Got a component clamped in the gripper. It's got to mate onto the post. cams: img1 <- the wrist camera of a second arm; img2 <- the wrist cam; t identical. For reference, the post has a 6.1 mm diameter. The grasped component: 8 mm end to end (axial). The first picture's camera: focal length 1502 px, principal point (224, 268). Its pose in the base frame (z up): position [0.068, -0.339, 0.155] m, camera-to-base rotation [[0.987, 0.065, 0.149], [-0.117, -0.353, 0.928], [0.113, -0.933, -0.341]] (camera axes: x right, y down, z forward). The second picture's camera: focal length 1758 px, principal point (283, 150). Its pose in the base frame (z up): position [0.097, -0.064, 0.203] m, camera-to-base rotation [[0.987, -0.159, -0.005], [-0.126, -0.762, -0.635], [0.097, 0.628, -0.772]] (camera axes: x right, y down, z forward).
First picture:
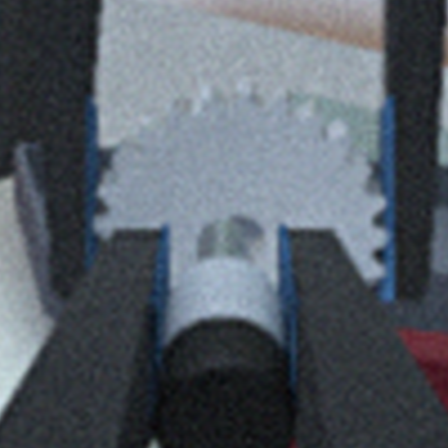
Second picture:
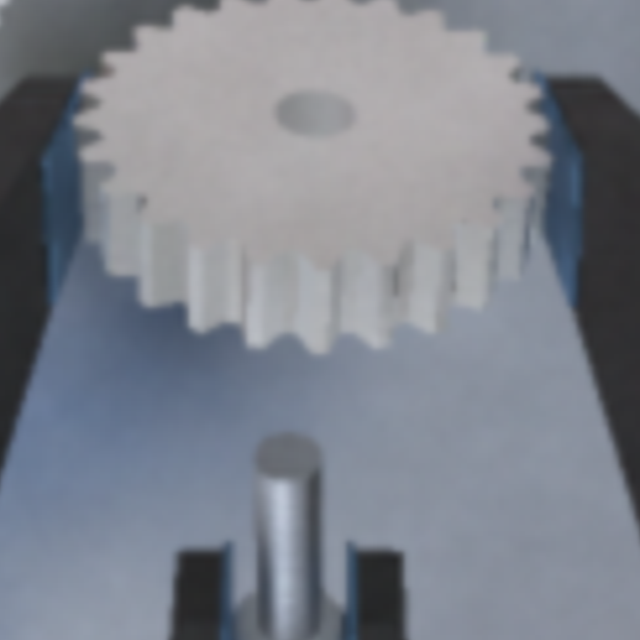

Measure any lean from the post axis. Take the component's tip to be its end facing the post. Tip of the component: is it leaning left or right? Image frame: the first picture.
Left.

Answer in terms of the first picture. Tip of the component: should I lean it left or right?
Right.

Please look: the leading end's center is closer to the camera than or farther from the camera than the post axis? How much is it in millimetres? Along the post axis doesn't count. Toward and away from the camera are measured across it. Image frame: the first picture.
farther, 6.4 mm

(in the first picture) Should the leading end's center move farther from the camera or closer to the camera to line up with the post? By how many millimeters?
closer, 6.4 mm

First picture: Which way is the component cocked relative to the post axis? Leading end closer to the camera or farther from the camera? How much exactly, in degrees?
farther, 1 degree

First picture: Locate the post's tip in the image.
(224, 245)

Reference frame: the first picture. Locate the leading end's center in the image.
(239, 240)

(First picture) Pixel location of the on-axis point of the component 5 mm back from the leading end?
(240, 229)

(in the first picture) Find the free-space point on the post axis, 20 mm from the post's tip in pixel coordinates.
(224, 200)

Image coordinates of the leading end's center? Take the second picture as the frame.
(311, 193)

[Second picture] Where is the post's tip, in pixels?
(288, 456)

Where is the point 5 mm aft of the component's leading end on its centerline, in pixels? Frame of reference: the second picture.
(313, 145)

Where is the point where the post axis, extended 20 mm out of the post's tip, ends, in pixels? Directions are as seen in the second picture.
(286, 285)

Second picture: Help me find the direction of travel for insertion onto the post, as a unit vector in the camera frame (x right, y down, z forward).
[0.01, 0.81, 0.59]

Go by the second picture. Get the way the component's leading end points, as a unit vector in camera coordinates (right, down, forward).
[-0.03, 0.80, 0.60]

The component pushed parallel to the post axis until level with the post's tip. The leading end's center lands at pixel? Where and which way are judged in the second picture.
(310, 406)

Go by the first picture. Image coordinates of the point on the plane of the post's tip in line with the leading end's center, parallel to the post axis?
(241, 299)

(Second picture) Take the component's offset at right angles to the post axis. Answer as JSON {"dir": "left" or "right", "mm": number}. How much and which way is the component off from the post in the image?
{"dir": "right", "mm": 2.0}

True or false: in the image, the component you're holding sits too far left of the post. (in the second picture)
False
